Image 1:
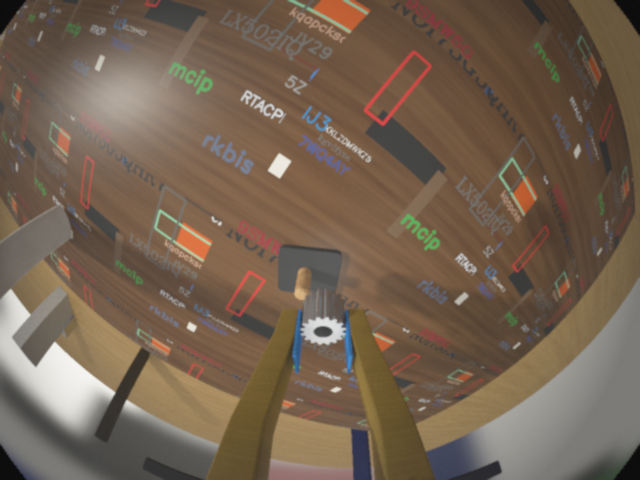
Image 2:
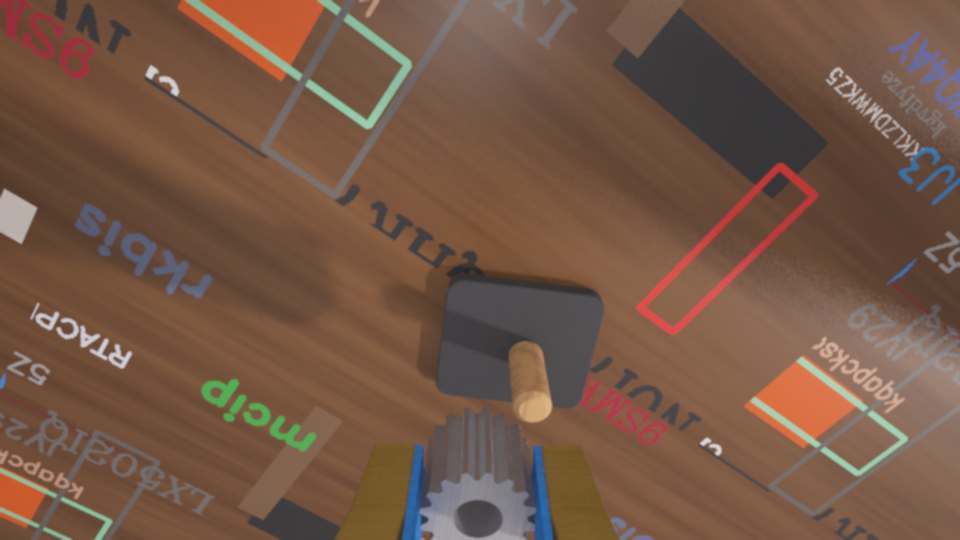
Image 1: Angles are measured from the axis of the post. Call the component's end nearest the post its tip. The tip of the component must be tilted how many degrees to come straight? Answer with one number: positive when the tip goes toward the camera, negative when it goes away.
-2°
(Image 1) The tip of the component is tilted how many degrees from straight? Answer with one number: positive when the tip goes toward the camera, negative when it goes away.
+2°
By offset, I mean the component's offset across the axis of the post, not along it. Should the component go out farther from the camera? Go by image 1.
Yes
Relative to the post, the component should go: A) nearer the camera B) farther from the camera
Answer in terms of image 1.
B
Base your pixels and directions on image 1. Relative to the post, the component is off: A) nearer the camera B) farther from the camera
A
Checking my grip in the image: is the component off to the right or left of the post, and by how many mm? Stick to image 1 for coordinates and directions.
Right, 13.9 mm
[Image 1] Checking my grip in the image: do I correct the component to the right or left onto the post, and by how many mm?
Left, 13.9 mm
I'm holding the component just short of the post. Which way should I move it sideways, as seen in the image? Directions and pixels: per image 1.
Left.
